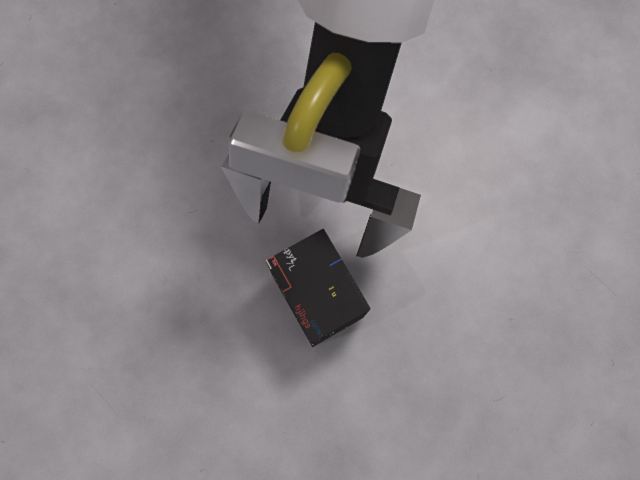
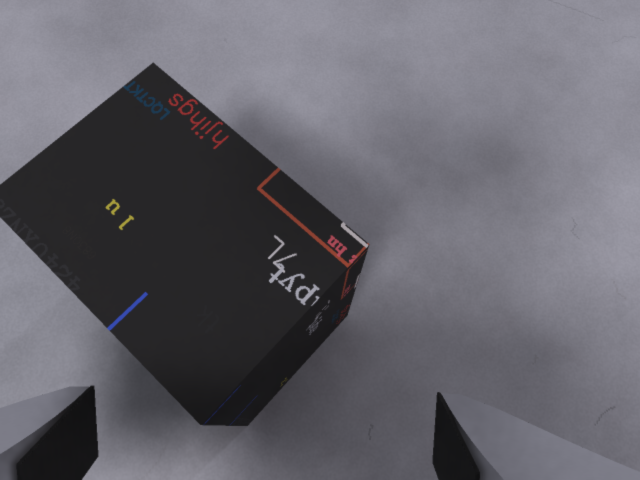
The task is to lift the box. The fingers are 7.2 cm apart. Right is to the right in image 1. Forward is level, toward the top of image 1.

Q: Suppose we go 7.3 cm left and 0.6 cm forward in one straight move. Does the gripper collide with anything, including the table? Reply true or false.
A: true
